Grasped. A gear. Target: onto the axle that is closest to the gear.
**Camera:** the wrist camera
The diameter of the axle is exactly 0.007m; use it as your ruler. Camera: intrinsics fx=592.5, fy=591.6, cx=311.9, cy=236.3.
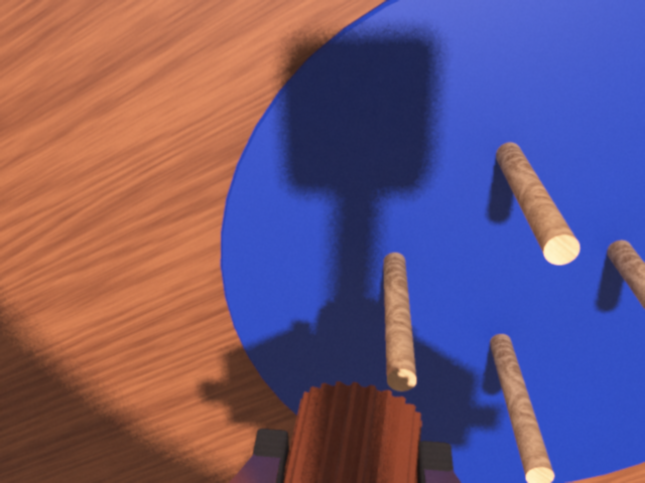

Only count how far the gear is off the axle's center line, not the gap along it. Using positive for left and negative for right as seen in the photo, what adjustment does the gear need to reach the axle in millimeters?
-9.7 mm
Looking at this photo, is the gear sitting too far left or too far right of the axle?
It's sitting too far left.
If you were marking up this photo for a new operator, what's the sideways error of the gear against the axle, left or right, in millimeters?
Left, 9.7 mm
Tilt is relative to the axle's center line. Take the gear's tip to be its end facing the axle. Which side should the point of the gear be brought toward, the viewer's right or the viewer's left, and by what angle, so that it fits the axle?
The viewer's left, 8°
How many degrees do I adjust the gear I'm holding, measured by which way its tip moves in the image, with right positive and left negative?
-8°
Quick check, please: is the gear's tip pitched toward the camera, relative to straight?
Yes
